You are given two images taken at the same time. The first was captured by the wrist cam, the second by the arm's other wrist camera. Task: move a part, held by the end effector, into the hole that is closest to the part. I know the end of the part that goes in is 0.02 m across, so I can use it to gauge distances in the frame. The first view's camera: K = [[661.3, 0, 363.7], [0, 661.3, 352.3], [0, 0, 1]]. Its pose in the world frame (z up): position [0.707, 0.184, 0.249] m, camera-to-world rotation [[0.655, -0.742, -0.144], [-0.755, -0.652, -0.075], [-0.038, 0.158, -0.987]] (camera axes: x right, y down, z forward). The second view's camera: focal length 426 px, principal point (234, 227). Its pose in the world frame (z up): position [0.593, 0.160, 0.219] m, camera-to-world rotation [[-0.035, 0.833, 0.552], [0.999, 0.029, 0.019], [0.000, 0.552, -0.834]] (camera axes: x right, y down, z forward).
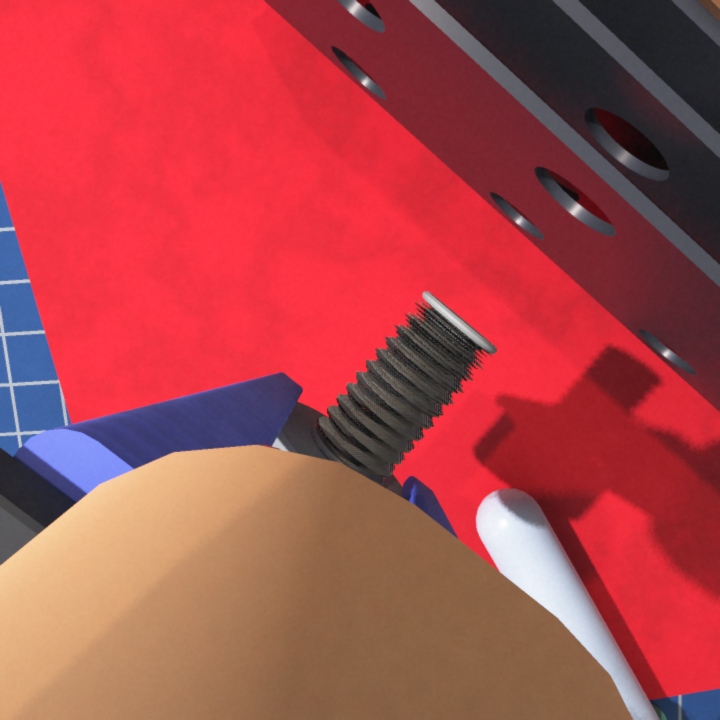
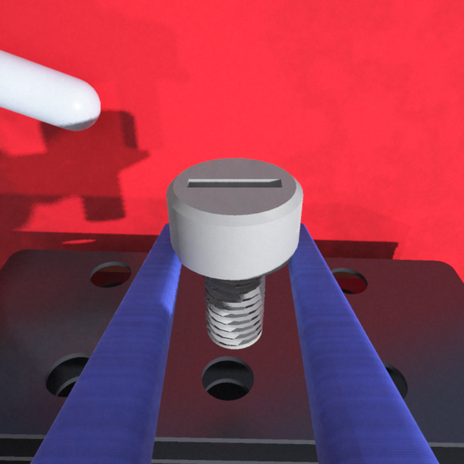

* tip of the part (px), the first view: (462, 319)
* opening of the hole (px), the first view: (574, 201)
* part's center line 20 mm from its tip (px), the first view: (399, 393)
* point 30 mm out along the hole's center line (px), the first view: (474, 312)
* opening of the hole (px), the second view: (227, 377)
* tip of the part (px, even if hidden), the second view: (234, 328)
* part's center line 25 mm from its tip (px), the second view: (234, 273)
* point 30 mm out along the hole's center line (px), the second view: (230, 324)
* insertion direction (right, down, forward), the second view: [-0.03, 0.83, 0.55]
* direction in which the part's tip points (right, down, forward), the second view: [0.00, 0.84, 0.55]
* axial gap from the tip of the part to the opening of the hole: 33 mm
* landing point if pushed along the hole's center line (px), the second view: (231, 386)
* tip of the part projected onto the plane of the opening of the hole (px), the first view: (574, 195)

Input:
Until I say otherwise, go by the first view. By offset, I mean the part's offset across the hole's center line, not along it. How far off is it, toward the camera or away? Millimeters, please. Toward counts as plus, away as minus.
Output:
+5 mm

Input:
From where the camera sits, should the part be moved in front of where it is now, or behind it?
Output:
behind

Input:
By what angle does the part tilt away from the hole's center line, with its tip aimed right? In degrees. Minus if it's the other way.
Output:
-1.9

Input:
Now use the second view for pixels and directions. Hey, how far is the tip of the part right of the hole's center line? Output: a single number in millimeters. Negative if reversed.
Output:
2

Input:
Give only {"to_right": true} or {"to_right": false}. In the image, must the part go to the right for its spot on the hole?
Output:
{"to_right": false}
